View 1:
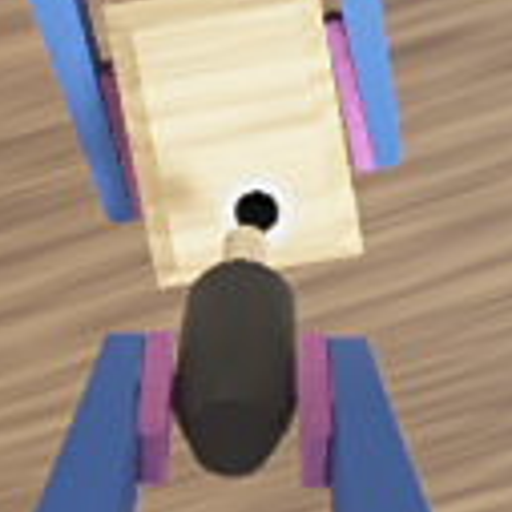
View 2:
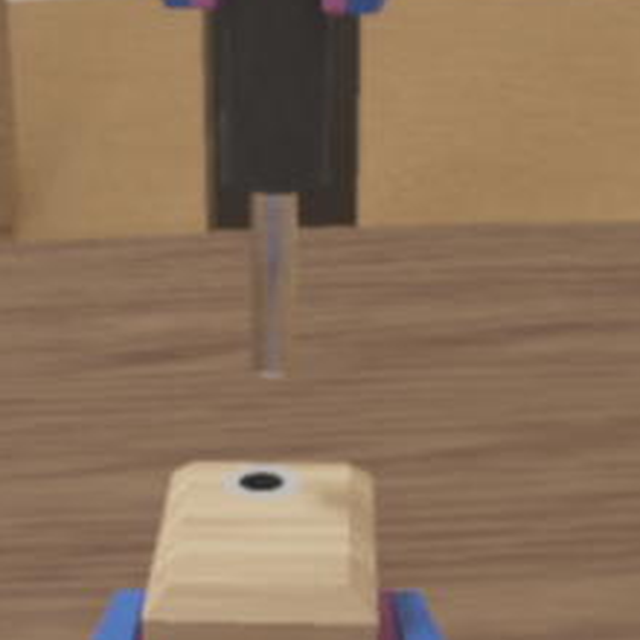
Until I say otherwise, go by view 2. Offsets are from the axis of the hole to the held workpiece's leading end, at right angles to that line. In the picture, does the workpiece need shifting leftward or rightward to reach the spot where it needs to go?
It needs shifting leftward.

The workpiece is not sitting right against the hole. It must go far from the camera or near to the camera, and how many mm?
Far from the camera, by 1 mm.

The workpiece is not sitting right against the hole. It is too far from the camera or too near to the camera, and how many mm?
Too near to the camera, by 1 mm.

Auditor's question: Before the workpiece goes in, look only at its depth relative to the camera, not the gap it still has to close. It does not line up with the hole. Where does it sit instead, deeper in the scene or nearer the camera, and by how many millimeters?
Nearer the camera, 1 mm
